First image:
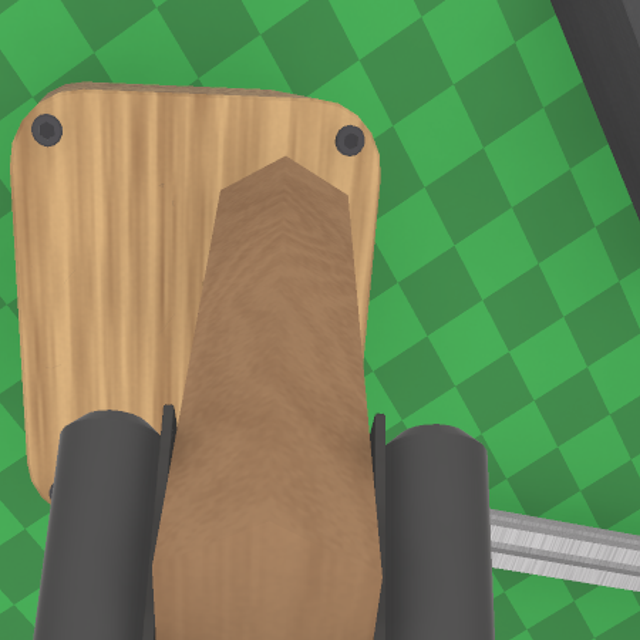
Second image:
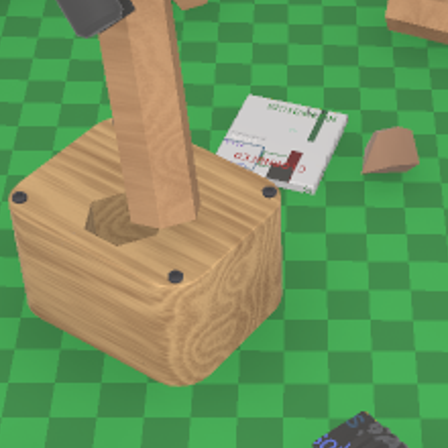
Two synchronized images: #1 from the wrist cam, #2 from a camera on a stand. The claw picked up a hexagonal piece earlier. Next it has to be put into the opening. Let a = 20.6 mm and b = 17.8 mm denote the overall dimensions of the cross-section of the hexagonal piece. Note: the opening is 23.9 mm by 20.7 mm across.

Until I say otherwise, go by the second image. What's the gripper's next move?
Swing the hexagonal piece's tail end 3 deg right and 17 deg to the near side, pivoting on its tip. Shift the hexagonal piece 1.2 cm left and 1.1 cm to the far side. Then slide it straight in.
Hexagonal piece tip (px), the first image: (282, 228)
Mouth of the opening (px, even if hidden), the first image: (266, 320)
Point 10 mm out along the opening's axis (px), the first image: (277, 336)
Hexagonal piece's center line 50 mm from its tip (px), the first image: (273, 424)
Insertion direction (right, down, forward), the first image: [-0.15, -0.42, 0.89]
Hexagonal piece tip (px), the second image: (166, 212)
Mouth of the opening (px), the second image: (124, 217)
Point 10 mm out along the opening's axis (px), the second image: (121, 191)
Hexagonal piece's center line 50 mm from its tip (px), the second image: (138, 36)
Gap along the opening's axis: 1.0 cm
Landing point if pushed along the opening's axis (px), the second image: (168, 239)
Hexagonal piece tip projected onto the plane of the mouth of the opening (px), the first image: (270, 217)
